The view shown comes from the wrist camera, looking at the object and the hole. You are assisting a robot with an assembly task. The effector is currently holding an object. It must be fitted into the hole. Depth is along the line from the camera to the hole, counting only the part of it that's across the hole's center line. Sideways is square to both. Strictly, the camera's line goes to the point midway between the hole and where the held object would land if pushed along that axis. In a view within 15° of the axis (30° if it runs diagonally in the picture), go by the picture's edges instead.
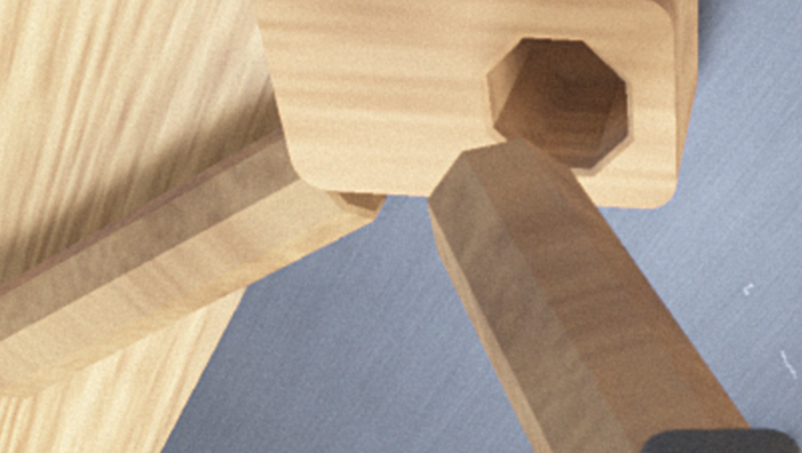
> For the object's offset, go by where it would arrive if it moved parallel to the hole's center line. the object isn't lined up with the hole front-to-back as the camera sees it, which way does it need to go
forward, toward the camera

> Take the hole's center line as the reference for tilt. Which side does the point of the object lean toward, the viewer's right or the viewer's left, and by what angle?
The viewer's left, 25°

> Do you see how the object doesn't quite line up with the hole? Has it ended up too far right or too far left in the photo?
It's ended up too far left.

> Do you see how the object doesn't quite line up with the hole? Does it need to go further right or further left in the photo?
It needs to go further right.
